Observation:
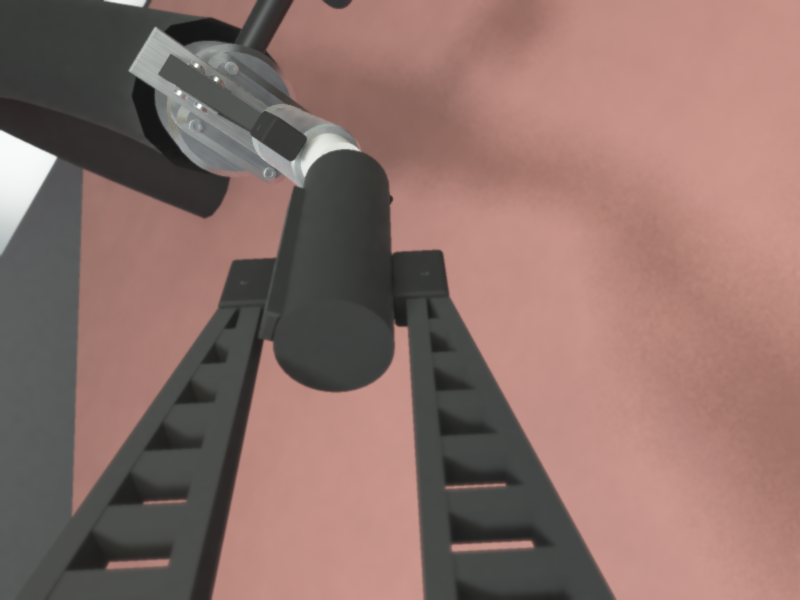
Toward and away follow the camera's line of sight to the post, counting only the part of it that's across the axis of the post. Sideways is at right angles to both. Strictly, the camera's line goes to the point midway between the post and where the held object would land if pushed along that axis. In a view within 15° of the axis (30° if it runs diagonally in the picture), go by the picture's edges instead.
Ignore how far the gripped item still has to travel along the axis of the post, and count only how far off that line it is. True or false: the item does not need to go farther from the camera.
False
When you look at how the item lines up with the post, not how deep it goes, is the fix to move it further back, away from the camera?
Yes
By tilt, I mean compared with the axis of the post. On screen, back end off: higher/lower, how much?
Lower, 24°
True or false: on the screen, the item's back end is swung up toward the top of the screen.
False
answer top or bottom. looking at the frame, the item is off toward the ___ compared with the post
bottom
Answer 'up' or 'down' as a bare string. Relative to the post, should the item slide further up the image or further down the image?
up
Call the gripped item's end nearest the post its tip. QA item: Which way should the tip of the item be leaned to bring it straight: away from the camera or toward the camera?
The tip should be leaned 11° toward the camera.
